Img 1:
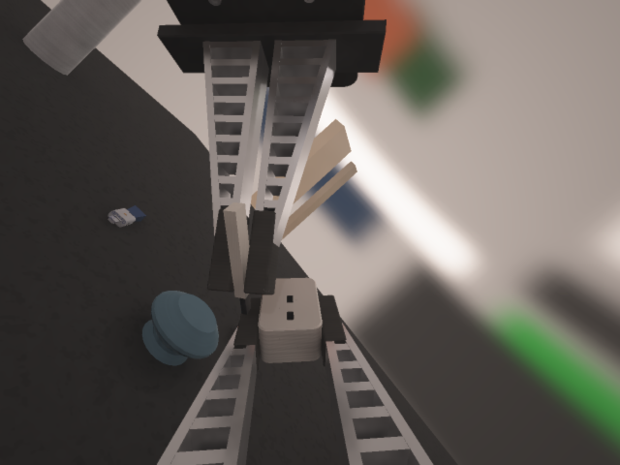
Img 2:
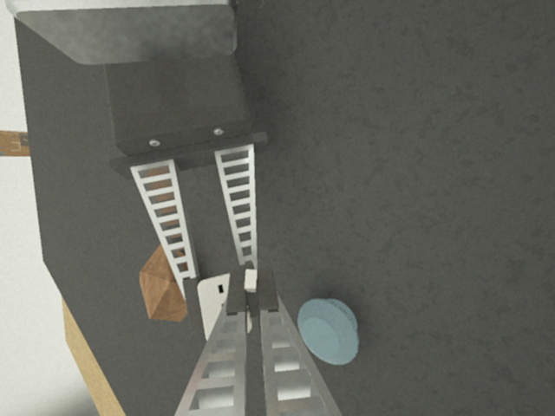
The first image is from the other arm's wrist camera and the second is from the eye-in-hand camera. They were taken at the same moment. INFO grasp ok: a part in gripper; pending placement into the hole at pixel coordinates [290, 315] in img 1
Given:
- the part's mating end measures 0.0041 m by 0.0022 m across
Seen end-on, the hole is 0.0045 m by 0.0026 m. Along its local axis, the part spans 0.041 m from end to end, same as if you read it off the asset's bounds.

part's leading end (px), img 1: [246, 310]
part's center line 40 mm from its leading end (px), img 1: [235, 211]
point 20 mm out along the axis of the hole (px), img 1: [289, 269]
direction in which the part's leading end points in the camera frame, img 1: [-0.01, 0.89, 0.46]
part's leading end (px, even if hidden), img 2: [252, 285]
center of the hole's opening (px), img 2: [220, 288]
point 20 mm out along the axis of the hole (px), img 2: [215, 288]
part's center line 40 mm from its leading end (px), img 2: [250, 279]
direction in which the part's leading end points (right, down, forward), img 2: [-0.07, 0.36, 0.93]
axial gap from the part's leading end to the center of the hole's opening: 0.8 mm
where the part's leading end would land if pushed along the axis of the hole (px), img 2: [252, 285]
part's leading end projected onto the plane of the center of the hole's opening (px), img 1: [246, 312]

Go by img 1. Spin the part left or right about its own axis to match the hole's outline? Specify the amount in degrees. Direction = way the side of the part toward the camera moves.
Unclear from this view: probably between 4° left and 25° right. A closer look or another angle would help.

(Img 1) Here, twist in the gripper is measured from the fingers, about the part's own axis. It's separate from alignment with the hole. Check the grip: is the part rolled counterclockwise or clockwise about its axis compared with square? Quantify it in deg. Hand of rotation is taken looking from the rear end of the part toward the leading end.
Can't tell exactly from this view: probably between 16° clockwise and 13° counterclockwise. I'd look again from closer, or from another side.

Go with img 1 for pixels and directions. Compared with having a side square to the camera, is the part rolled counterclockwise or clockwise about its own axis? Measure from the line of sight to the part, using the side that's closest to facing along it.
clockwise

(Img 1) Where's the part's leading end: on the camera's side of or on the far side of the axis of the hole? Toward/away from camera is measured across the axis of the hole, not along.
far side

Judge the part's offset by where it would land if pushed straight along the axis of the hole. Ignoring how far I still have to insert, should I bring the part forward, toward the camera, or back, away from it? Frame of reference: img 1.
I should bring it forward.

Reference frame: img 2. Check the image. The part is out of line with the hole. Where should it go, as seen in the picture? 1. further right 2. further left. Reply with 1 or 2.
2

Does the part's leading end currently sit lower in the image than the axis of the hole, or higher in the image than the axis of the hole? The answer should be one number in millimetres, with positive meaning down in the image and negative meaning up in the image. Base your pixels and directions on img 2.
-1.5

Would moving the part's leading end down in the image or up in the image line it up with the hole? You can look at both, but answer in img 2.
down
